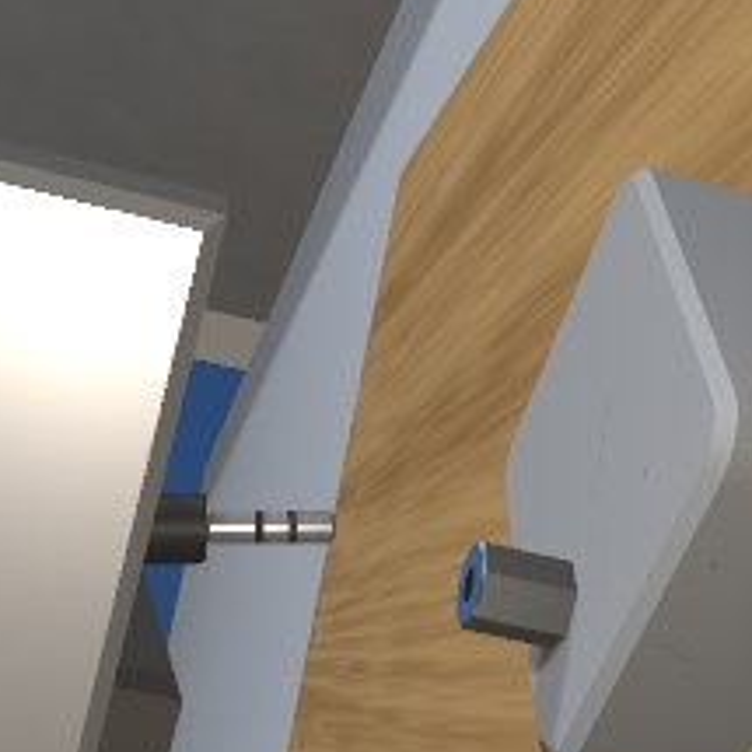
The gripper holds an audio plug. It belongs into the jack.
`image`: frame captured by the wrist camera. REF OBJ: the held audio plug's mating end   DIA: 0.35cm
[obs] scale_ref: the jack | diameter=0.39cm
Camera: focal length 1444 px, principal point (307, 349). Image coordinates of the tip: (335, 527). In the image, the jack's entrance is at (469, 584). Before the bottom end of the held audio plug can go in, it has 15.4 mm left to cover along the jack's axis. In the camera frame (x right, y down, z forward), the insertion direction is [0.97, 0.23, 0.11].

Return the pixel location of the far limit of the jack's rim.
(465, 583)

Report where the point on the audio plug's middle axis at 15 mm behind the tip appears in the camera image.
(196, 528)

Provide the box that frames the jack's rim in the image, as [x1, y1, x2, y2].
[463, 567, 475, 602]

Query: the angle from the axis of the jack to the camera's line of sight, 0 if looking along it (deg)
76 deg

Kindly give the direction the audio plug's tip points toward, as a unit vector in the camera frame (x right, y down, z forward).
[1.00, 0.00, 0.06]

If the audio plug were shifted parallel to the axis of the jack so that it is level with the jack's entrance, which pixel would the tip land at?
(470, 558)

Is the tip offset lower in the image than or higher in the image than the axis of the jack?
higher

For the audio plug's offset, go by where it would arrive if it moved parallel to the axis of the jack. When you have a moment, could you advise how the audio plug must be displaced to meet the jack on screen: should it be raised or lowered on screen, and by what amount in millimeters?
Lowered, 3 mm

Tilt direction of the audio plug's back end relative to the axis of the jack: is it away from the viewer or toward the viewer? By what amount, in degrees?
away, 4 deg

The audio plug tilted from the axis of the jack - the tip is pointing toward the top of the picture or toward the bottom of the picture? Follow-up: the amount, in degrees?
up, 13 deg
